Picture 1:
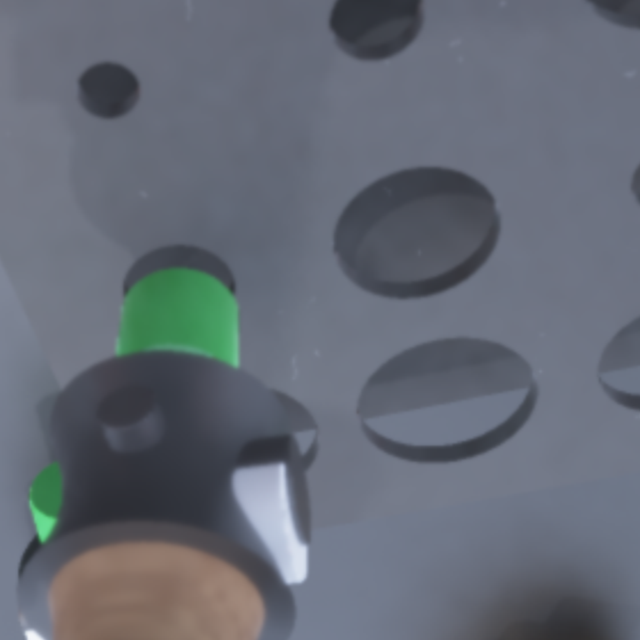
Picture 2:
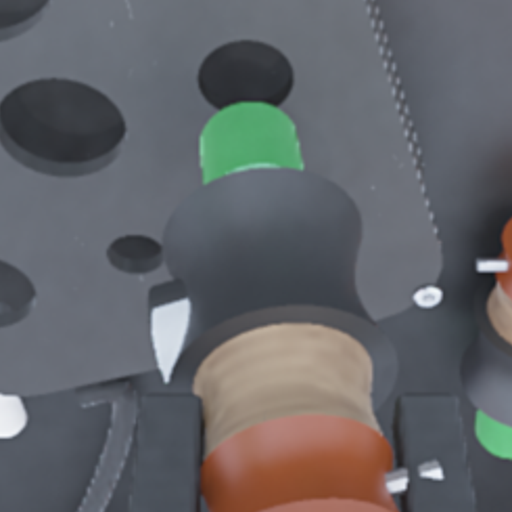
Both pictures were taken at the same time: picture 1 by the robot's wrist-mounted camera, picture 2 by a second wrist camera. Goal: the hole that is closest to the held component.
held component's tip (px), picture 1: [180, 311]
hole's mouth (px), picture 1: [178, 289]
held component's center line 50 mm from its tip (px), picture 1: [155, 612]
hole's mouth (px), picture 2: [245, 79]
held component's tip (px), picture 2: [248, 138]
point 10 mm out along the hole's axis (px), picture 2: [246, 116]
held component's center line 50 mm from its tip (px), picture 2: [283, 384]
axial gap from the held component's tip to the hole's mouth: 10.4 mm
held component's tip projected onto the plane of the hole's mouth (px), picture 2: [247, 99]
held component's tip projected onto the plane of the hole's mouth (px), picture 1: [178, 265]

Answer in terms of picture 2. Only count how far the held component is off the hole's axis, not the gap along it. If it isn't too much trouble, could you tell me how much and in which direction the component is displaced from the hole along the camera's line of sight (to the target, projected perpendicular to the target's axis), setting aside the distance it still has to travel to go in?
4.6 mm away from the camera

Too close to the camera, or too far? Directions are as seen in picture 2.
Too far.

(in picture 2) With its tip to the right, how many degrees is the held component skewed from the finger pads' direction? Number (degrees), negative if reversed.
-6.1

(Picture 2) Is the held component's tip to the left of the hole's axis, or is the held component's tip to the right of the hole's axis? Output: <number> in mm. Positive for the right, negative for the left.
0.2

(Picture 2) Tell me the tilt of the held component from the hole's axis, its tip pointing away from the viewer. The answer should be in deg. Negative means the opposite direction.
1.1

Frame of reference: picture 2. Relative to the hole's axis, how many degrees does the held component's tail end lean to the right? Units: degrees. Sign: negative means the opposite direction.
4.5
